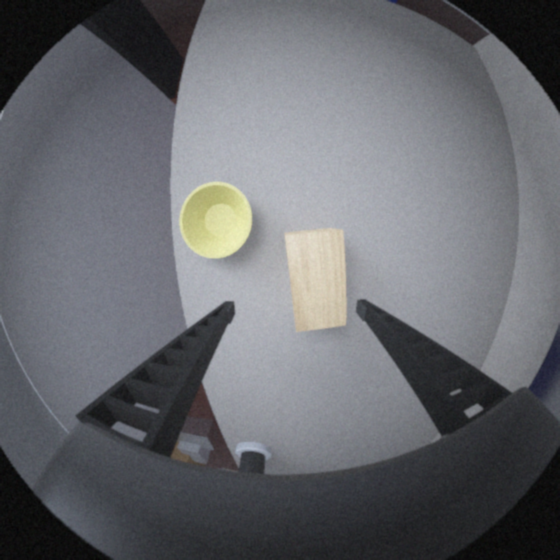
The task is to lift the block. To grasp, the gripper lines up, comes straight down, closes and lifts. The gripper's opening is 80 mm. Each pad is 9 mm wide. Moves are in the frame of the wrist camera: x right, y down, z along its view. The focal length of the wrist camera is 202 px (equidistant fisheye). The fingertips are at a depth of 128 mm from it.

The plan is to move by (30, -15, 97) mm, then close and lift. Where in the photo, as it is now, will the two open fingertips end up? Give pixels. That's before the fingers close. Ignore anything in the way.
(280, 282) and (350, 282)

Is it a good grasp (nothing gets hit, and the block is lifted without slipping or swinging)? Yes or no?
Yes
